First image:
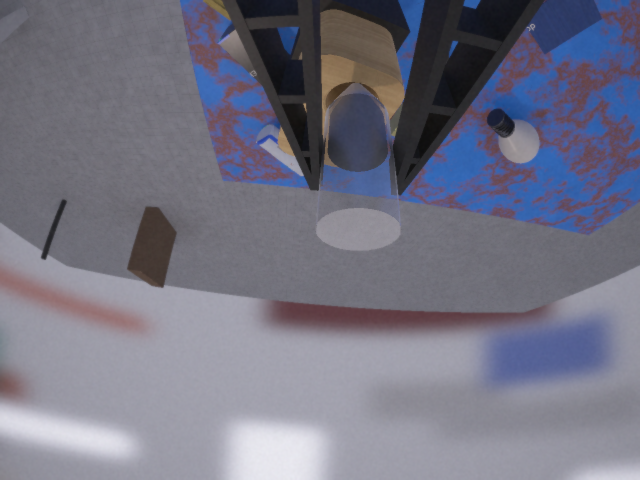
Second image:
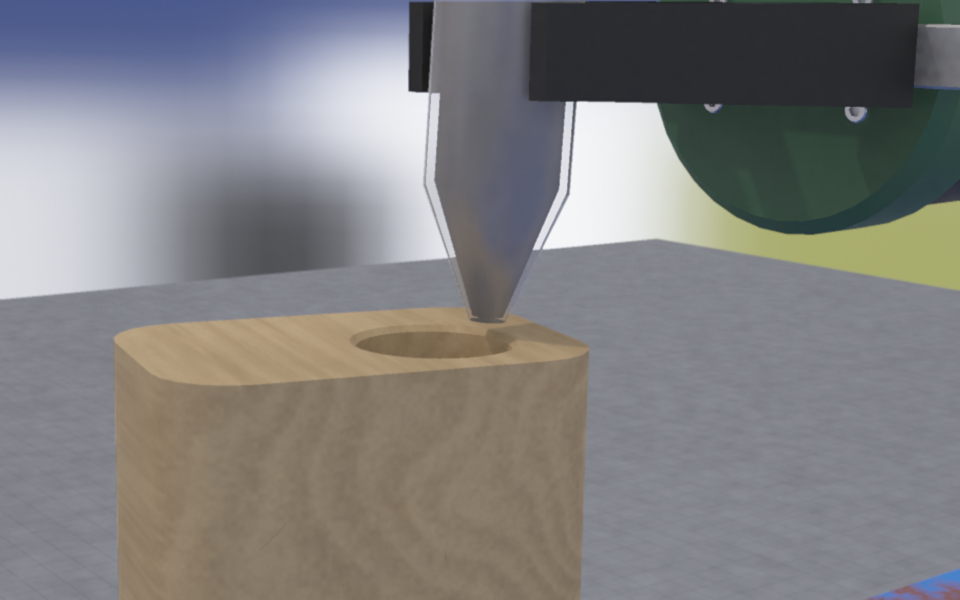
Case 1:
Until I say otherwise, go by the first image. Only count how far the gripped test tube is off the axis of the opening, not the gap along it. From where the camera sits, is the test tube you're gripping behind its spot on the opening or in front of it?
In front

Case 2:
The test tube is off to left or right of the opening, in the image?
Right

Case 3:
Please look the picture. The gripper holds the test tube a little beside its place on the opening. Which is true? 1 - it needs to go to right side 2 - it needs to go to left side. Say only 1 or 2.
2

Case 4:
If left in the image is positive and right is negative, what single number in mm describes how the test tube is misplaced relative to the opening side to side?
-1.6 mm

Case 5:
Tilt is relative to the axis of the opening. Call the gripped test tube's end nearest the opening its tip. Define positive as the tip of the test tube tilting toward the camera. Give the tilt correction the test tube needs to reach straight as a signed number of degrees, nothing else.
3

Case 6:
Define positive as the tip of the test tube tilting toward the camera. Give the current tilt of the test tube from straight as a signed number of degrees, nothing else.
-3

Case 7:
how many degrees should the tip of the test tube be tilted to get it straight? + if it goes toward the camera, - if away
+3°
